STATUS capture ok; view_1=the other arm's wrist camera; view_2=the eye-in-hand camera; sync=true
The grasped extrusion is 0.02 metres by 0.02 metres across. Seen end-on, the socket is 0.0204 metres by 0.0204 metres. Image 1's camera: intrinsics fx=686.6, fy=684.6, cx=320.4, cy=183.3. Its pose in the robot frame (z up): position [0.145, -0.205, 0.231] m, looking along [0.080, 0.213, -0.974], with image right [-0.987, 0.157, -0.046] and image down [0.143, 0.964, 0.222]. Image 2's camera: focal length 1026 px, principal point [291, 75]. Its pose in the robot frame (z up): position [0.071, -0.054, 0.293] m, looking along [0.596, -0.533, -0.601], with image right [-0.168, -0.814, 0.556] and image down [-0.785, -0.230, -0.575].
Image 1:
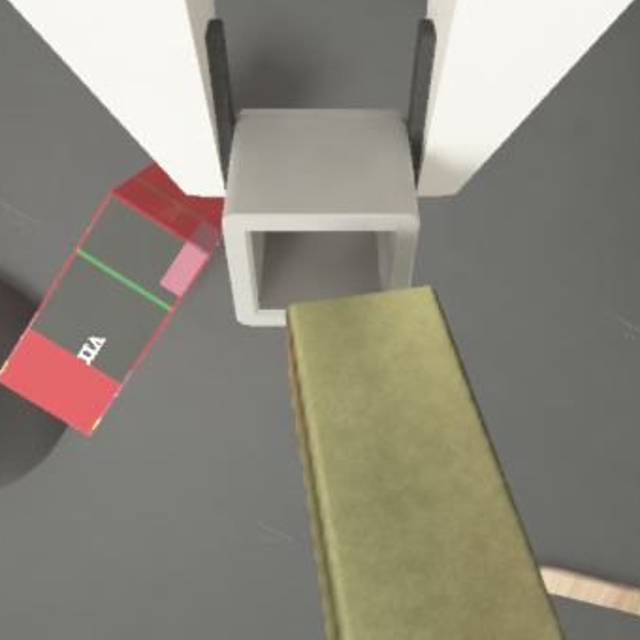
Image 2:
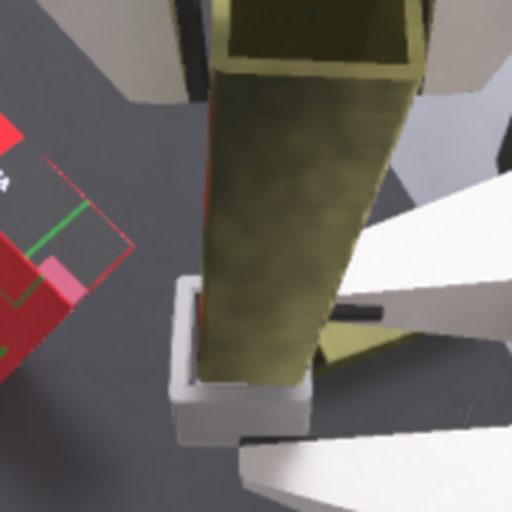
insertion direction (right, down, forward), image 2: [-0.02, 0.64, 0.77]
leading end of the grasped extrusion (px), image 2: [251, 331]
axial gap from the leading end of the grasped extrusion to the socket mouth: 12.7 mm
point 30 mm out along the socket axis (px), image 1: [320, 472]
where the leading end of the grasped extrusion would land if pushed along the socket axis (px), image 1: [356, 267]
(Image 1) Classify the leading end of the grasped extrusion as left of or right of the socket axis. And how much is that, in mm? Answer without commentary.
5.4 mm right
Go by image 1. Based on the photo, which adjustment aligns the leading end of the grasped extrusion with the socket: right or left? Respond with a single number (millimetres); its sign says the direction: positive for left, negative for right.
5.4
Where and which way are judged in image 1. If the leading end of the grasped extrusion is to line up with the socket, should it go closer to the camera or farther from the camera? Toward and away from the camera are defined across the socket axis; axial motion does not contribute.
farther
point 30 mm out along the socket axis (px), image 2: [238, 261]
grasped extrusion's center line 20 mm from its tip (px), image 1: [394, 481]
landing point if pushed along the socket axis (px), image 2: [252, 360]
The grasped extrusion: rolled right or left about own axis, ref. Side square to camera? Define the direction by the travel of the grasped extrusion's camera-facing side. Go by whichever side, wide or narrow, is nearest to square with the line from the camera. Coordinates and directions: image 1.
right
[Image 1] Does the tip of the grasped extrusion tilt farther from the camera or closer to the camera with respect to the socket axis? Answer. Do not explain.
farther
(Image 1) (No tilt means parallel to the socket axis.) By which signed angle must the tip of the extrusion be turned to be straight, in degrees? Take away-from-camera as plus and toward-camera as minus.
-4°
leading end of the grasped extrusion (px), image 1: [359, 341]
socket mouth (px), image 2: [241, 335]
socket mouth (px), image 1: [320, 276]
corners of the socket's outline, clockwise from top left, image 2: [193, 290], [290, 290], [292, 383], [188, 383]
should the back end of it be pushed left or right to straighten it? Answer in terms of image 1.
left
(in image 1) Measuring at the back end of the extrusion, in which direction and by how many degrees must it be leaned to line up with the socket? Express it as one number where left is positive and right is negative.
+10°
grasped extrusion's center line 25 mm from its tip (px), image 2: [259, 288]
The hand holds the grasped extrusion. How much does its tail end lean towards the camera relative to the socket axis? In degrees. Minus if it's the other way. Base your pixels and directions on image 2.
10
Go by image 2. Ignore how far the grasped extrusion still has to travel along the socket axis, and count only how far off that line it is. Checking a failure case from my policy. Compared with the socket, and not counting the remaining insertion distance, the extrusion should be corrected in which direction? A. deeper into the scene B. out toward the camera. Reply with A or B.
A
